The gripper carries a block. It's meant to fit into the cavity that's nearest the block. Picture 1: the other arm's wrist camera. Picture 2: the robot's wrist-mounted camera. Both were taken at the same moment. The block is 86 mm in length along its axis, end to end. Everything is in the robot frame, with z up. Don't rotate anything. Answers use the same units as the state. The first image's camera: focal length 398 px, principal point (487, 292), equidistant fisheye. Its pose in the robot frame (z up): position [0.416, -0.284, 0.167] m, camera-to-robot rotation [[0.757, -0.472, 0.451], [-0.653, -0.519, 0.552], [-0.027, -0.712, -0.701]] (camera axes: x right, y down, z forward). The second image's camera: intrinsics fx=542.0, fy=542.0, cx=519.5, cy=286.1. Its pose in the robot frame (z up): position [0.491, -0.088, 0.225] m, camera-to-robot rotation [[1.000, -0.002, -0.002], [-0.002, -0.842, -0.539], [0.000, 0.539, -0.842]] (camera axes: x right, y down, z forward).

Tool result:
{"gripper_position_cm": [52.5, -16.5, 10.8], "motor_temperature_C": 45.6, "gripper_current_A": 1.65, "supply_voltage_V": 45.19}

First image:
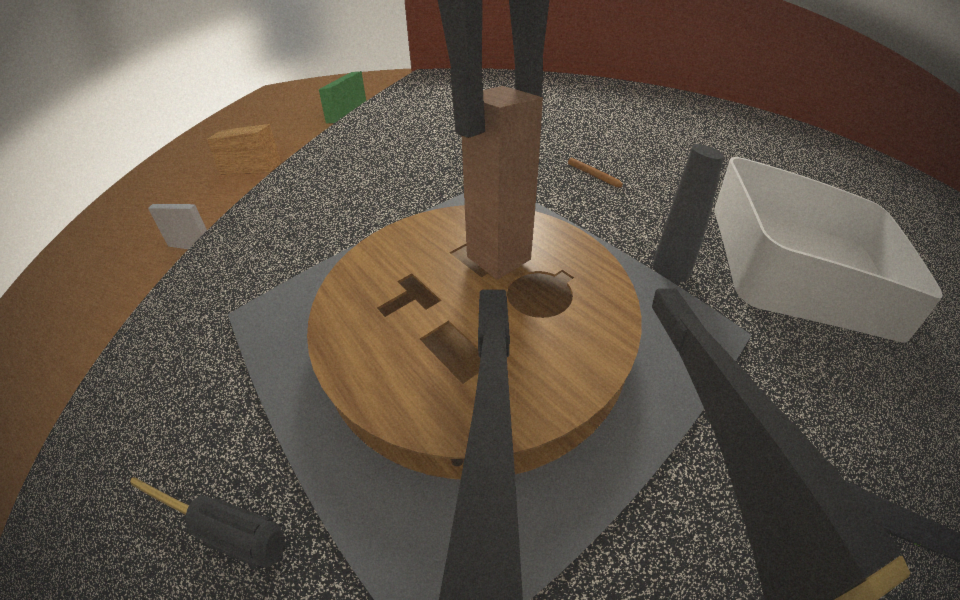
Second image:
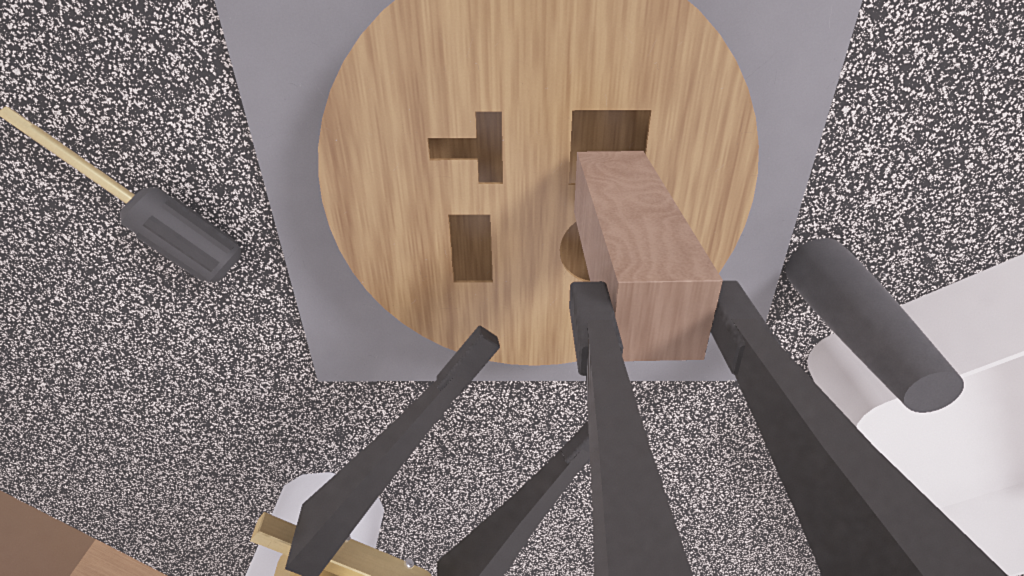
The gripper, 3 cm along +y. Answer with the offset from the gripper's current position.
[0.0, 3.0, 0.0]
